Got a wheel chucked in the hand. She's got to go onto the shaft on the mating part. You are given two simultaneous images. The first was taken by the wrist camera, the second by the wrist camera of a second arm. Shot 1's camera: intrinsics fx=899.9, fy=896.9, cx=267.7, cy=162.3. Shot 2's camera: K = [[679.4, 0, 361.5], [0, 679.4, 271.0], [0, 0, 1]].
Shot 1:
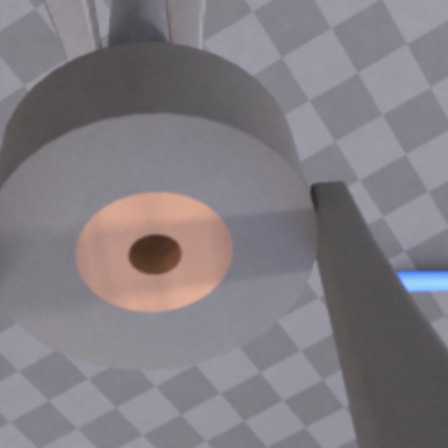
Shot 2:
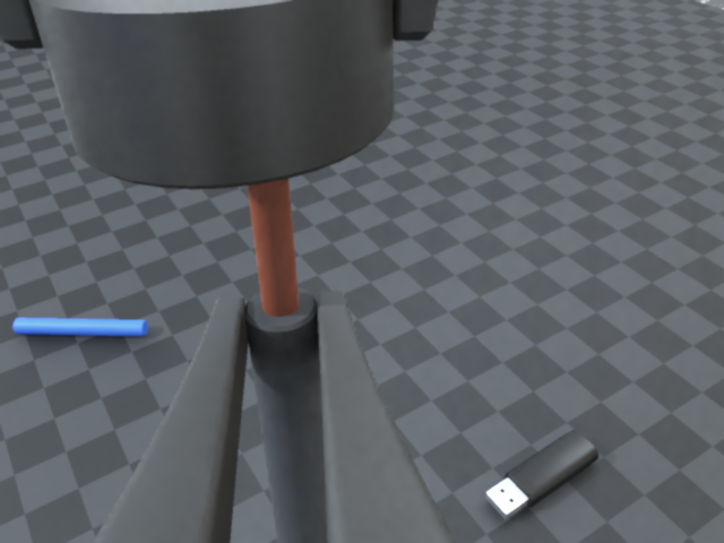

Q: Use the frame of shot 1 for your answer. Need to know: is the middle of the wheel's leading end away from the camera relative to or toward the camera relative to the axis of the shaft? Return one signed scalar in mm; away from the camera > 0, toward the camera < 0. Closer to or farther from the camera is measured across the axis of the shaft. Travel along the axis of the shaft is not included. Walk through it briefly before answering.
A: Shot 1: leading end at [150, 170], shaft at [137, 157]
Shot 2: leading end at [238, 120], shaft at [267, 179]
Let g be the gap along the axis, d the offset away from shot 1's camera, and s the offset to the right in shot 1
s ≈ 1.8 mm
In shot 1 it looks 1.6 mm out along the axis: 0.54 g + 0.84 d - 0.01 s = 1.6
In shot 2 it looks 7.6 mm out along the axis: 0.89 g + 0.45 d + 0.1 s = 7.6
Solving: g = 10.9 mm, d = -5.1 mm
Answer: -5.1

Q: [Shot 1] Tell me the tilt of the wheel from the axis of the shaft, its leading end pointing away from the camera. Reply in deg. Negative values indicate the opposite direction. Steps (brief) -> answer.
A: Leading end at [150, 170]
10 mm back along its center line: [153, 216]
If it were straight, that would be at [150, 214]
The difference has a component of 1.6 px away from the camera
At about 6.49 px/mm, that's 1.6 / 6.49 = 0.2 mm
Its tail end leans asin(0.2 / 10) = 1° that way, so its leading end points toward the camera
Answer: -1

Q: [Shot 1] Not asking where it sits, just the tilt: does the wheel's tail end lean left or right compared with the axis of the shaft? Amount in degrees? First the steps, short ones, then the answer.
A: Leading end at [150, 170]
10 mm back along its center line: [153, 216]
If it were straight, that would be at [150, 214]
The difference has a component of 2.6 px right
At about 8.13 px/mm, that's 2.6 / 8.13 = 0.3 mm
Its tail end leans asin(0.3 / 10) = 2° that way, so its leading end points left
Answer: right, 2°

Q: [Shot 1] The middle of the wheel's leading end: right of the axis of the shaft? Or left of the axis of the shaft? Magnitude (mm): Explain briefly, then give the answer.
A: Leading end at [150, 170], shaft at [137, 157]
Gap along the axis ≈ 10.9 mm
Pushed straight on, it lands at [150, 128]
Its miss has a component of 12.8 px right
Scale that way ≈ 6.98 px/mm
Offset = 12.8 / 6.98 = 1.8 mm
Answer: right, 1.8 mm
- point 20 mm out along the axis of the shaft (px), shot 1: [135, 241]
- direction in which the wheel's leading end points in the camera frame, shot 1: [-0.14, -0.56, 0.81]
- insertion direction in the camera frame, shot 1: [-0.11, -0.54, 0.83]
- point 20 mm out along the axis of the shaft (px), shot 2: [252, 34]
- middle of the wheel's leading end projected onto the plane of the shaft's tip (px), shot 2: [248, 196]
